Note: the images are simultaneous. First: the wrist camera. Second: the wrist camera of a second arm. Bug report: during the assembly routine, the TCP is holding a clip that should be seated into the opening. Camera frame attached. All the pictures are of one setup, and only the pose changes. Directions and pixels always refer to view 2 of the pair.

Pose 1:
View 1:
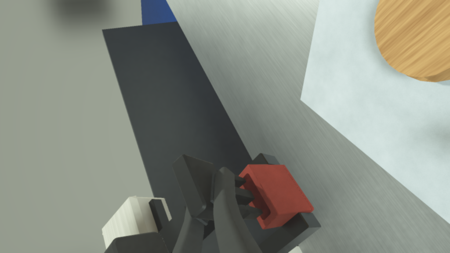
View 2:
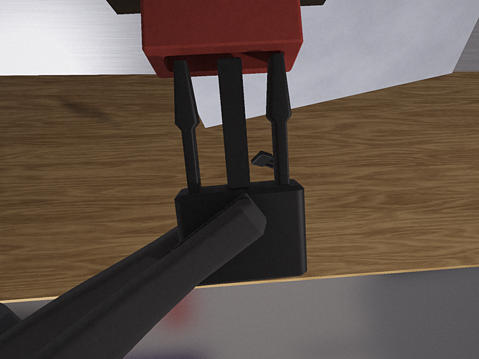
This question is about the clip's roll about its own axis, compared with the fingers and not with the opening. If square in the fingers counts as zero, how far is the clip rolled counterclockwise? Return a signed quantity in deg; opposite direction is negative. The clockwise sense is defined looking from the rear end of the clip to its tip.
0.0
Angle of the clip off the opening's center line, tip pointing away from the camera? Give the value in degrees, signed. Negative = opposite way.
-16.2
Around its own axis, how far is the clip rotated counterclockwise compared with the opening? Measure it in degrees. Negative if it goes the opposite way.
-0.8

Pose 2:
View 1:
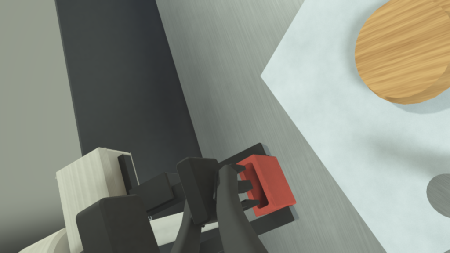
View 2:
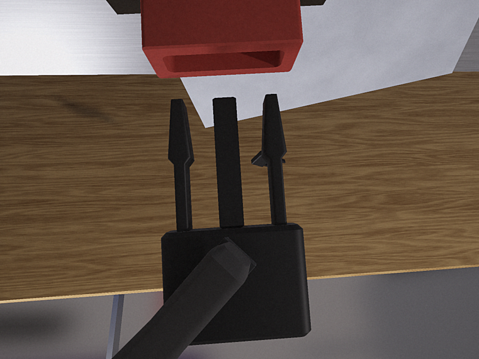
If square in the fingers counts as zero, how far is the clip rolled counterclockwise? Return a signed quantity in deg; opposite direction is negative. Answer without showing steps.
-12.1
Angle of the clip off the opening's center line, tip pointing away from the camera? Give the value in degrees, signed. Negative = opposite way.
-0.1
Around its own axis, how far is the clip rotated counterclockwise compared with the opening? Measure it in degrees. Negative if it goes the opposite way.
0.0

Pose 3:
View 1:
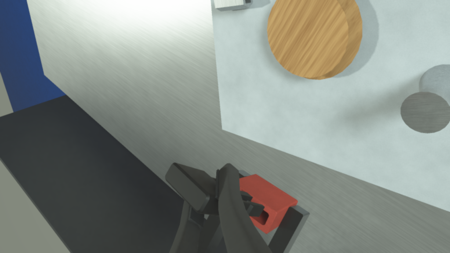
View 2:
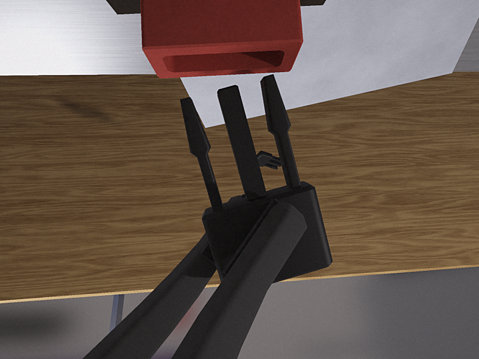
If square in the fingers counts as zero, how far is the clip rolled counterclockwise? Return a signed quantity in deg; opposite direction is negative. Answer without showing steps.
21.9
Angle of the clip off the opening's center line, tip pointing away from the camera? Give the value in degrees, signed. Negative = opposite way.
-13.6
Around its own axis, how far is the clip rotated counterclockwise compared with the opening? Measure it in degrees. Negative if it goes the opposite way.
-0.6

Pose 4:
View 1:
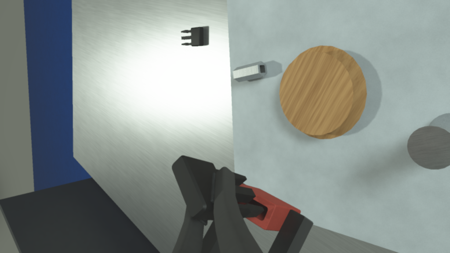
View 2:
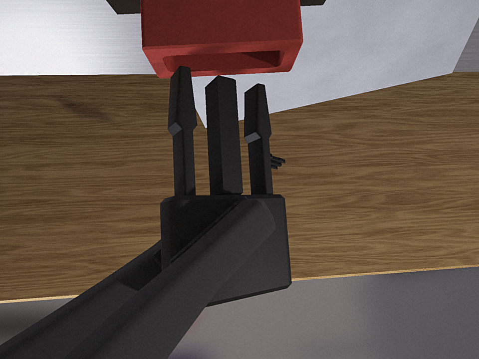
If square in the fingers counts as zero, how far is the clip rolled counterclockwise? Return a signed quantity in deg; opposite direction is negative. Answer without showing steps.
0.0
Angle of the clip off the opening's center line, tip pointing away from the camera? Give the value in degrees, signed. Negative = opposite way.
2.2
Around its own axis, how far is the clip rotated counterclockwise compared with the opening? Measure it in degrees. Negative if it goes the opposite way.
-30.7

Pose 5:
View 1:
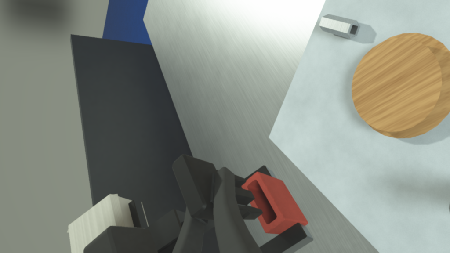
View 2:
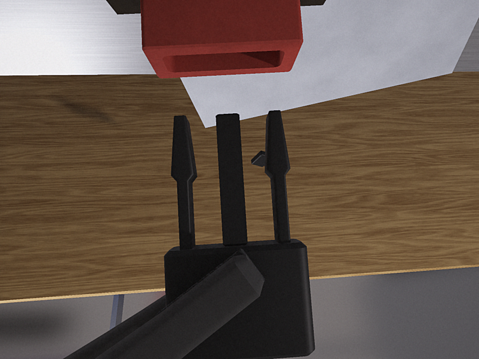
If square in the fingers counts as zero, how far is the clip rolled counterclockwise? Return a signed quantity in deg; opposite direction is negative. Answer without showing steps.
0.0
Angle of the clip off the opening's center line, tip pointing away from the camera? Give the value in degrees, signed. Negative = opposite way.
0.0
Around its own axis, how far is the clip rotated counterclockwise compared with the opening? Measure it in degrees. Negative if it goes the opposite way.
0.0
